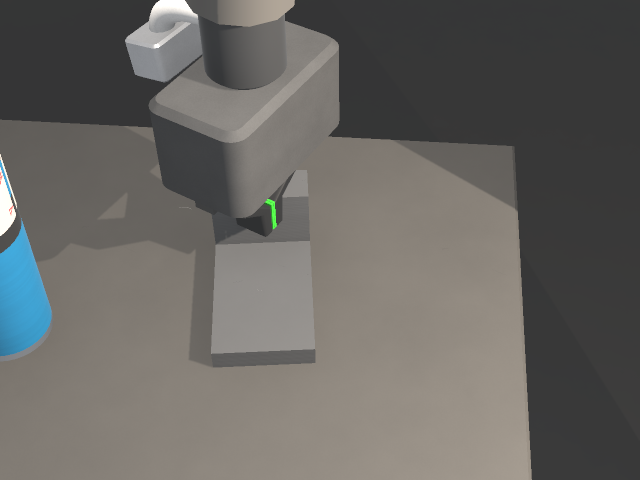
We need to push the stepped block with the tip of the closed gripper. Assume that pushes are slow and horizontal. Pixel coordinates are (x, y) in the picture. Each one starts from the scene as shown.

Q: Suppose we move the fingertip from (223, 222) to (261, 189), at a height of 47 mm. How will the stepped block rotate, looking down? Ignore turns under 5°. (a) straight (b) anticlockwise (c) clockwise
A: c

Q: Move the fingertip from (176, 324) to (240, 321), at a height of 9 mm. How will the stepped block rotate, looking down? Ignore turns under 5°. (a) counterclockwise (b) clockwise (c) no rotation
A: a

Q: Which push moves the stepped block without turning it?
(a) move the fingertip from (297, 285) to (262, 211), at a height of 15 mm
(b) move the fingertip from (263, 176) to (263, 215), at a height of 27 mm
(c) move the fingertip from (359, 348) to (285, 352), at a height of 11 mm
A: (b)
